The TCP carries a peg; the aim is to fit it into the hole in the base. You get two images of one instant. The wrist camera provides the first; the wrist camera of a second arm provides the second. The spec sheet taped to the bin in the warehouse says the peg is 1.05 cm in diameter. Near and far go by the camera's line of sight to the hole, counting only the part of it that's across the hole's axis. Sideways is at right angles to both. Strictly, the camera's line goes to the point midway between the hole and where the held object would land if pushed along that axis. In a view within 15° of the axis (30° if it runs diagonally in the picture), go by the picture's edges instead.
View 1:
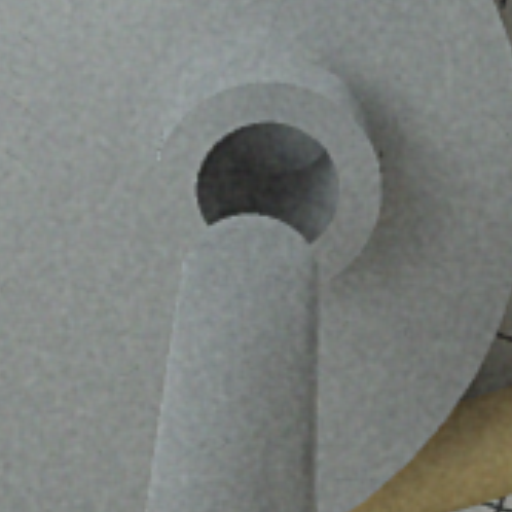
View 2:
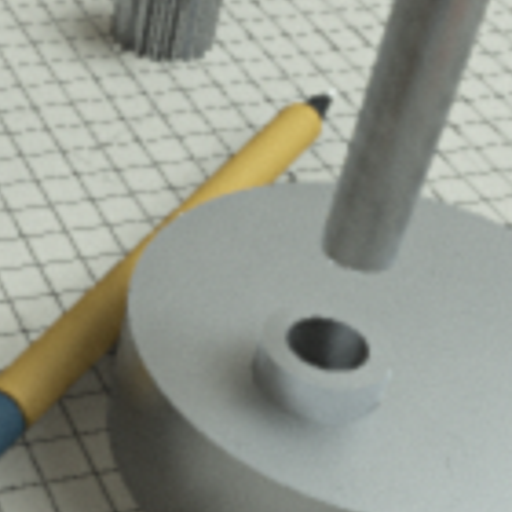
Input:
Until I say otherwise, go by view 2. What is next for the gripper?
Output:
Shift the peg 0.11 cm toward the viewer. Then push it straight in.
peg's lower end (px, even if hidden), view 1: [250, 275]
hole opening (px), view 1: [268, 190]
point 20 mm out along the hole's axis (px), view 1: [261, 290]
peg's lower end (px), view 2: [357, 252]
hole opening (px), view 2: [327, 343]
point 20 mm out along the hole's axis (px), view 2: [363, 233]
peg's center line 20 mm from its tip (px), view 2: [398, 128]
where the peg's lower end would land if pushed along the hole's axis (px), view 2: [329, 339]
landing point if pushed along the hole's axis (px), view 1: [256, 196]
